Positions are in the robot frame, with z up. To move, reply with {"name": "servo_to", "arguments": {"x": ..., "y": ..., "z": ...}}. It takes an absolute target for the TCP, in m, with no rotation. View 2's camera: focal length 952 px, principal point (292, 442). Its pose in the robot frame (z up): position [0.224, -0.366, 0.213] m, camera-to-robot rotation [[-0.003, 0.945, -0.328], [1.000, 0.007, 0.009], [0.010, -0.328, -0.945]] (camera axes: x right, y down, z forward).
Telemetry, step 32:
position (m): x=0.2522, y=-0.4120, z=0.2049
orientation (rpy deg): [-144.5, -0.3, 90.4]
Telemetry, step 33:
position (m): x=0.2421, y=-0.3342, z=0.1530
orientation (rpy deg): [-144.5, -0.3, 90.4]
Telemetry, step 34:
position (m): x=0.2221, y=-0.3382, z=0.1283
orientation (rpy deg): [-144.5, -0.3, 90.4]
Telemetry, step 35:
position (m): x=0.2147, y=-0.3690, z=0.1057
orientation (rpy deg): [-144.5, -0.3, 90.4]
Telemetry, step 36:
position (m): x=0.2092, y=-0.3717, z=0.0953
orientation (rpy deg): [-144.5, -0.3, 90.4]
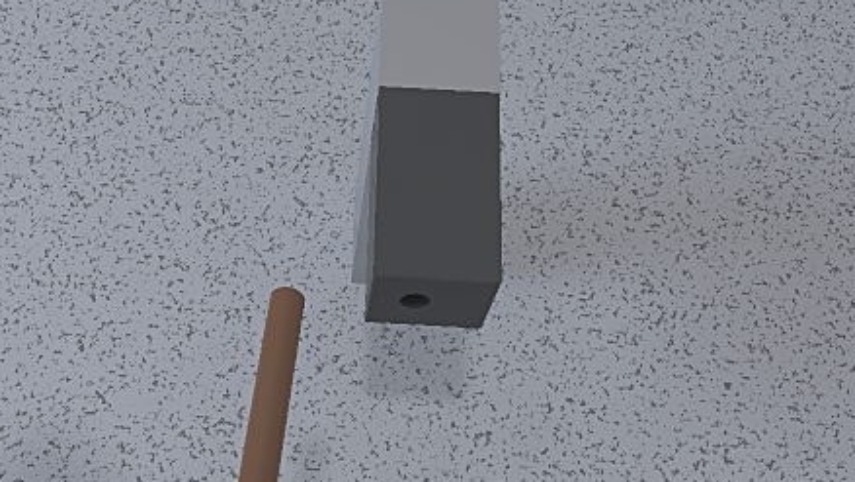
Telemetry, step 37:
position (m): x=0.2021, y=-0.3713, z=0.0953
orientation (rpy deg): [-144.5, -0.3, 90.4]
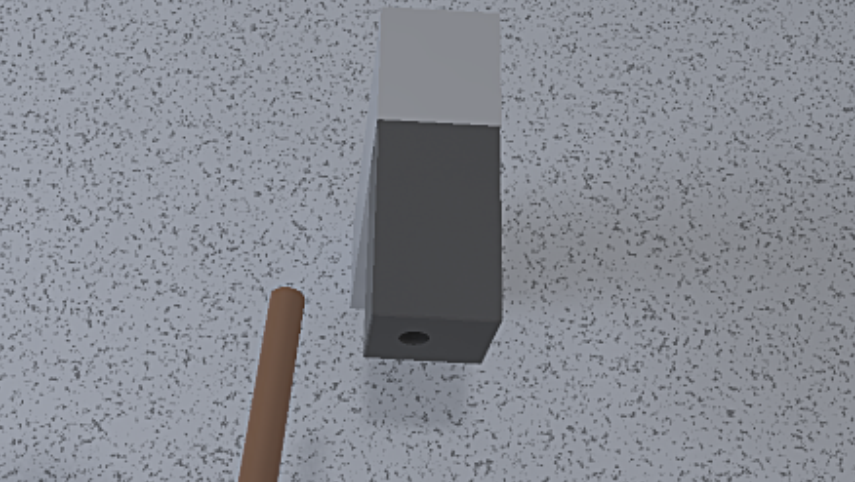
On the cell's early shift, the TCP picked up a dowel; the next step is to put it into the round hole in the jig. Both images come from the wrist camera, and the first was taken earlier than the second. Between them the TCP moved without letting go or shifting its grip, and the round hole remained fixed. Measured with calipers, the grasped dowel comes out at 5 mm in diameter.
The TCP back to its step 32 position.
{"name": "servo_to", "arguments": {"x": 0.2522, "y": -0.4120, "z": 0.2049}}
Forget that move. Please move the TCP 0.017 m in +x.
{"name": "servo_to", "arguments": {"x": 0.2191, "y": -0.3713, "z": 0.0953}}
